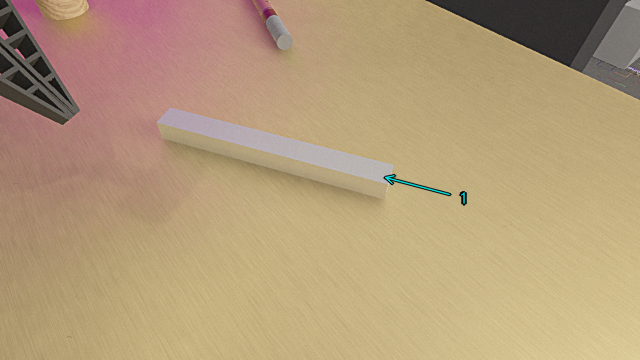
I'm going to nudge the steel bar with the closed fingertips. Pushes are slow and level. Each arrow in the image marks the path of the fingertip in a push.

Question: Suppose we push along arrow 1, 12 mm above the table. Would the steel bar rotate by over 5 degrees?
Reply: No
